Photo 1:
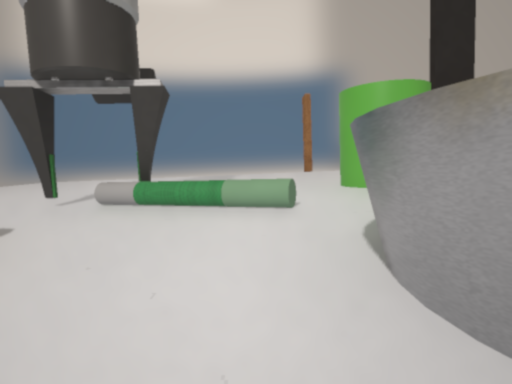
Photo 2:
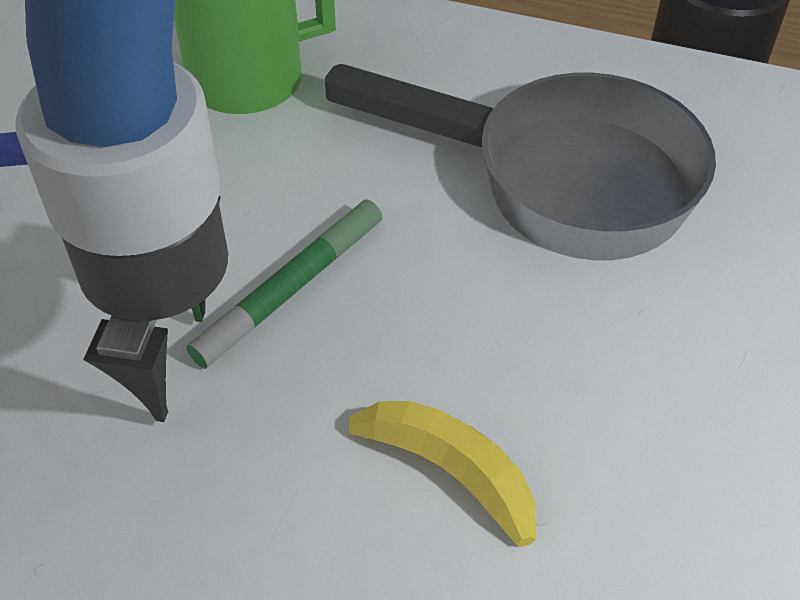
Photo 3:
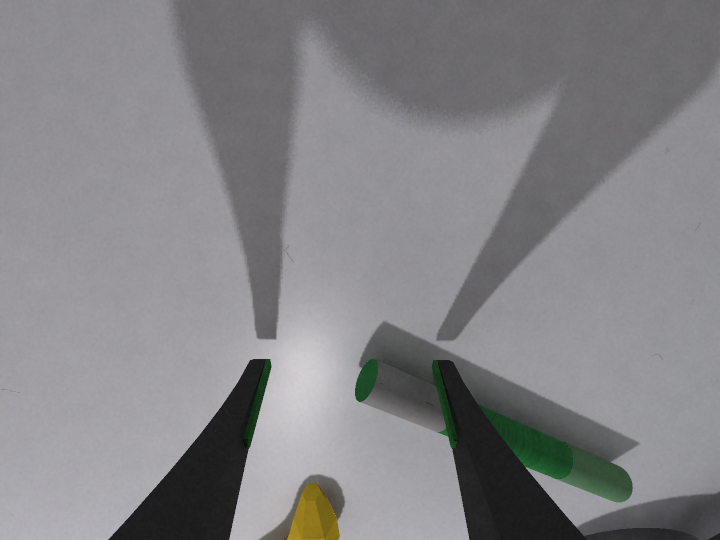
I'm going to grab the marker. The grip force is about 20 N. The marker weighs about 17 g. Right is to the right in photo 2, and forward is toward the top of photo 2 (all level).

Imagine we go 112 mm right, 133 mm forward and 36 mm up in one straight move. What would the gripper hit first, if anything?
Nothing
